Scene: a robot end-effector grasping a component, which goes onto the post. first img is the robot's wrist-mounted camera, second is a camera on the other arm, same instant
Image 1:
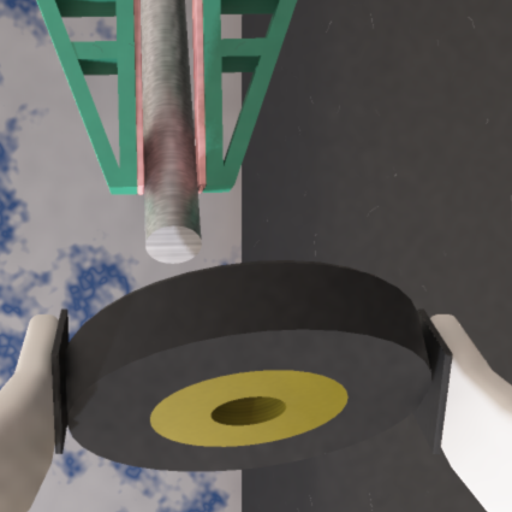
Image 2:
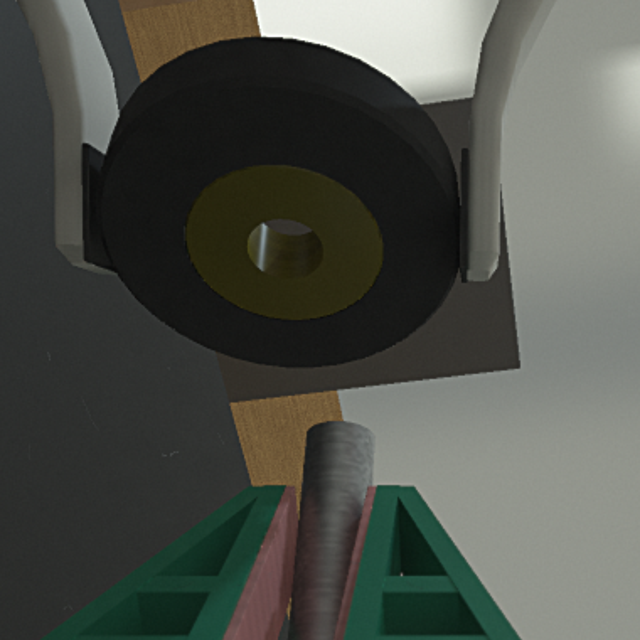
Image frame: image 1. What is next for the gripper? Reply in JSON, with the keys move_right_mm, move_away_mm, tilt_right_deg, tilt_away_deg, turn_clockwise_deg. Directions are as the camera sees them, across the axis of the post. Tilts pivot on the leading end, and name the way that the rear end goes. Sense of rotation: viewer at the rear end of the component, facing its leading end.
{"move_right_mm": -8.2, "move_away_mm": 5.8, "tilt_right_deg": -3, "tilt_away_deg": -11, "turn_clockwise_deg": 0}
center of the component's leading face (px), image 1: (239, 347)
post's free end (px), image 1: (173, 245)
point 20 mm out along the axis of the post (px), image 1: (178, 354)
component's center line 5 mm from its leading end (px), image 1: (244, 382)
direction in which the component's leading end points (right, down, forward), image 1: [-0.09, -0.90, 0.44]
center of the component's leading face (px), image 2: (285, 250)
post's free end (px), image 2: (340, 437)
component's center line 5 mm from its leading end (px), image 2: (288, 225)
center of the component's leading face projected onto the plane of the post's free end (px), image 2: (266, 411)
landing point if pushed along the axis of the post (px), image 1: (227, 214)
